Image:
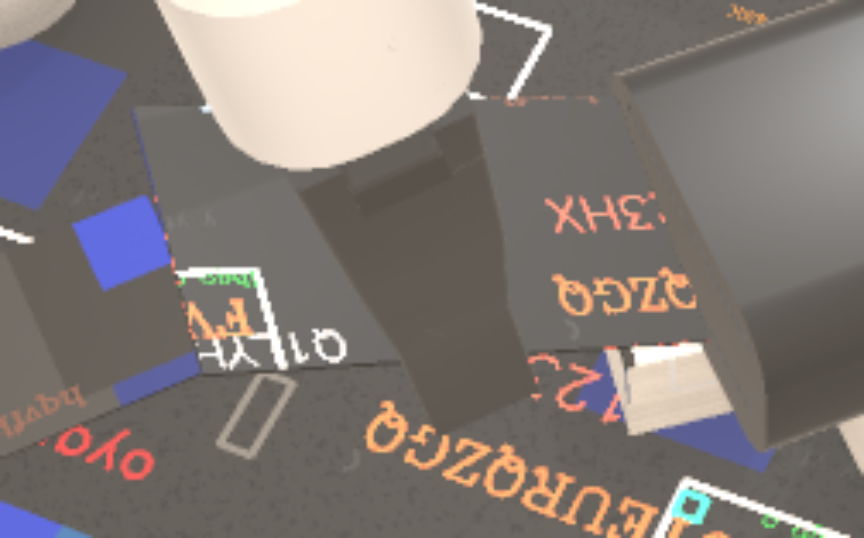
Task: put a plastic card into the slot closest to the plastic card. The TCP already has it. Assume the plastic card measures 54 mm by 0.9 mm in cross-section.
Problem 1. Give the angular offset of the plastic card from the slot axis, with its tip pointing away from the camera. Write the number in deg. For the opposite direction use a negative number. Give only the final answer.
15
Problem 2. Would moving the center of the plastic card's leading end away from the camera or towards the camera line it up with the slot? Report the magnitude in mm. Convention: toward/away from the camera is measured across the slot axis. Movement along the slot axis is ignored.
Hard to tell from this view: probably between 2 mm towards and 11 mm away. I'd look again from closer, or from another side.
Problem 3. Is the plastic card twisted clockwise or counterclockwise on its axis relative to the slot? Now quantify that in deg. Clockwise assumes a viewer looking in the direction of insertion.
0°
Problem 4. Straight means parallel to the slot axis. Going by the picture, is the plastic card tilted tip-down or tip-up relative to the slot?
tip-down
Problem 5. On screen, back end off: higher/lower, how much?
Higher, 15°
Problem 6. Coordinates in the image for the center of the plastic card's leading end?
(661, 215)
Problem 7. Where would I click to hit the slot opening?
(687, 224)
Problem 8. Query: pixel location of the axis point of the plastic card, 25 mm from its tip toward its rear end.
(525, 221)
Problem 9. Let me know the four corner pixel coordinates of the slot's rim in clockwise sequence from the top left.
(629, 106), (748, 343), (748, 349), (629, 112)
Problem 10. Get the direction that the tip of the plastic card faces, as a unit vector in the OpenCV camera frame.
[0.91, -0.07, 0.42]
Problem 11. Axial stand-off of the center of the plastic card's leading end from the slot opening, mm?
5 mm
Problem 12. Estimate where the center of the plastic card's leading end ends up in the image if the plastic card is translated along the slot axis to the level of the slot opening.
(686, 206)
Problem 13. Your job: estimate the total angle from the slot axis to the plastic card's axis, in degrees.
21
